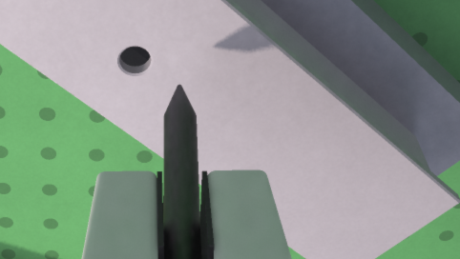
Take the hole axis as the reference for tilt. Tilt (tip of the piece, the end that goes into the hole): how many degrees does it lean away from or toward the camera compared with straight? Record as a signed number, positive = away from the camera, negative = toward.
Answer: -6°
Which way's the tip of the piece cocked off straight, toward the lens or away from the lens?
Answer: Toward
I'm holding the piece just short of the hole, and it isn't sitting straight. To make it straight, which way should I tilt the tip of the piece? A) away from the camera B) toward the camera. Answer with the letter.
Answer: A
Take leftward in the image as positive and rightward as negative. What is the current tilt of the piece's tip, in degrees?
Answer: -2°
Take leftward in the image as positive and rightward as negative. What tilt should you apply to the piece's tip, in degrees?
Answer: 2°
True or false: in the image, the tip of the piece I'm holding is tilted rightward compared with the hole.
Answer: True
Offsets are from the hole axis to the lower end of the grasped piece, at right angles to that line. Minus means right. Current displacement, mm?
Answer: -7 mm
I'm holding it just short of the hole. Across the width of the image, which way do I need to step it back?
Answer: To the left.
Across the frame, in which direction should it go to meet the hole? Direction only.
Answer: left
